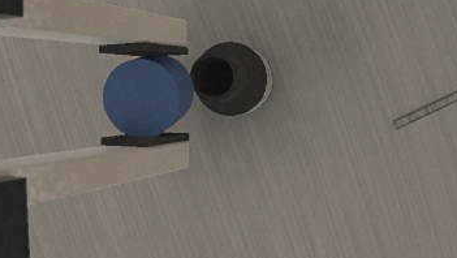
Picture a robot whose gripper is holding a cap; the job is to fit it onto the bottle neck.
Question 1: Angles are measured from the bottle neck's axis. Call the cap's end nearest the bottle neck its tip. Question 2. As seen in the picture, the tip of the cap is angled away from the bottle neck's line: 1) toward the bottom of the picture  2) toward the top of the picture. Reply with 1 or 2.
2
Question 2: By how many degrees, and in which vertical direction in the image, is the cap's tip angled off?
7° up
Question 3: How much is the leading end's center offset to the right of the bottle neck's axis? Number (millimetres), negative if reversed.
-13.9
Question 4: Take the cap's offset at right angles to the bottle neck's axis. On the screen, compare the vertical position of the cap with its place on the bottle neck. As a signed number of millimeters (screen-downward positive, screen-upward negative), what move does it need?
-3.5 mm
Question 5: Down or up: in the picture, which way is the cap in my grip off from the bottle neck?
down
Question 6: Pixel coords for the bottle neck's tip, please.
(213, 76)
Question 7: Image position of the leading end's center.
(158, 90)
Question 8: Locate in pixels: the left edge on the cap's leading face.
(124, 90)
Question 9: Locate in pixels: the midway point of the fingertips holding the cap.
(167, 94)
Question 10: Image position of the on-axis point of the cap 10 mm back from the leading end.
(147, 95)
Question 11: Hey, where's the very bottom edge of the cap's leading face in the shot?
(160, 126)
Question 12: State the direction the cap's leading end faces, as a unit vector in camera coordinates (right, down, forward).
[0.29, -0.16, 0.94]
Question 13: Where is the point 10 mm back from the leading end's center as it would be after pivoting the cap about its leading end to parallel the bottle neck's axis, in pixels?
(147, 90)
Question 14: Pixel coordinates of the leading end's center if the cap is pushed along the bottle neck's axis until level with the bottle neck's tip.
(161, 90)
